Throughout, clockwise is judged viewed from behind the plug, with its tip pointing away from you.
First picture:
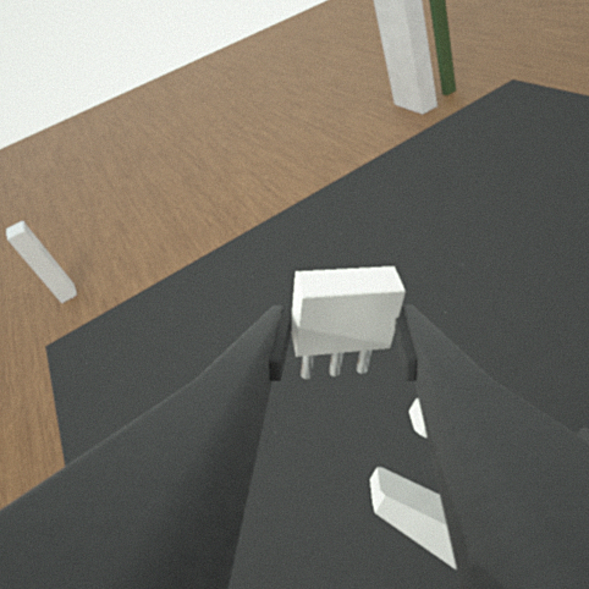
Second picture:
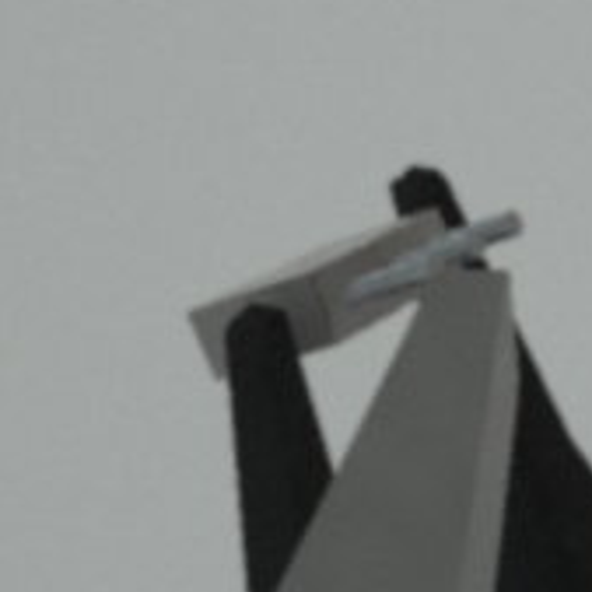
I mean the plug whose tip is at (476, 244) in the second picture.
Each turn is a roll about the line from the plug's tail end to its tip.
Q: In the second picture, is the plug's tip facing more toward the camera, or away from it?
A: Toward
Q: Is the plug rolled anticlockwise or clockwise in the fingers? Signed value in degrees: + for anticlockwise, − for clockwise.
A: 12.4
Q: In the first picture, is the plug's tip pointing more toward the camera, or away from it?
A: Away
